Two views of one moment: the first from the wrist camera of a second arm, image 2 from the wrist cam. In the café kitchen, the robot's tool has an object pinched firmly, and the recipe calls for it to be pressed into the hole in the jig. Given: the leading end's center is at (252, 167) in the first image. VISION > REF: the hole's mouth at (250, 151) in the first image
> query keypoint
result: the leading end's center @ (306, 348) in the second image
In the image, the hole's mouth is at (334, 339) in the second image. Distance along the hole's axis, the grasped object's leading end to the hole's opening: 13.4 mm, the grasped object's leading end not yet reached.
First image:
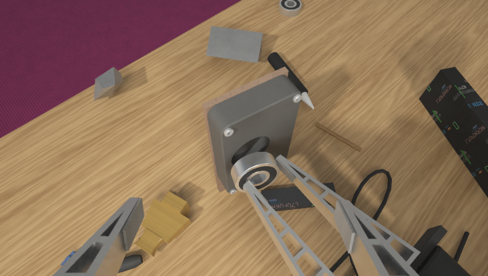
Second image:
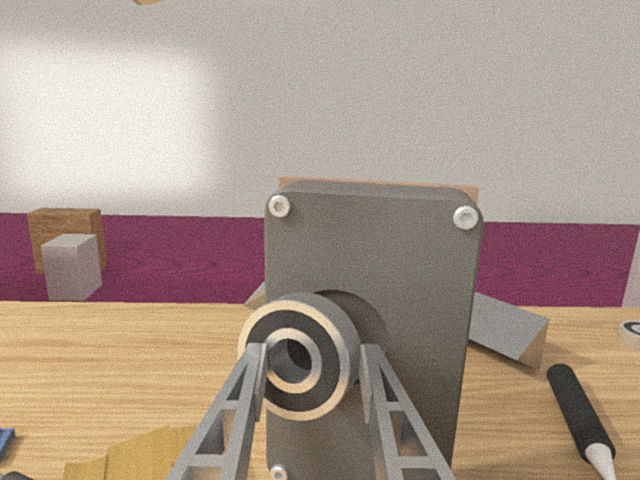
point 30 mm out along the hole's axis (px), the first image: (272, 182)
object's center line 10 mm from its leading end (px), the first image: (257, 177)
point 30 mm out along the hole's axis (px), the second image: (318, 392)
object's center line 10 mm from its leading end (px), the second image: (292, 359)
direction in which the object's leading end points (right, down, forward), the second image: [0.37, -0.12, 0.92]
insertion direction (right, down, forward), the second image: [0.17, -0.28, 0.94]
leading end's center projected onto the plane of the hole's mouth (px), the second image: (314, 329)
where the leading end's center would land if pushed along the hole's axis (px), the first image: (243, 153)
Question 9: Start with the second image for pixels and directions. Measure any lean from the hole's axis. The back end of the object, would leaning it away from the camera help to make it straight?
Yes
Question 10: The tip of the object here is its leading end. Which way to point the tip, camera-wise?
Toward the camera.
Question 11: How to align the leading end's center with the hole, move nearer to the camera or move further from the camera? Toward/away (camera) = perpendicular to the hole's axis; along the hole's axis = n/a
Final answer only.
further
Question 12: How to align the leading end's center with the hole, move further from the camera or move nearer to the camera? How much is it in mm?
1.1 mm further
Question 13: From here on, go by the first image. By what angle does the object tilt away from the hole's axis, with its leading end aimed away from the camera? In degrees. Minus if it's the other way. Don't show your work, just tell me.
12
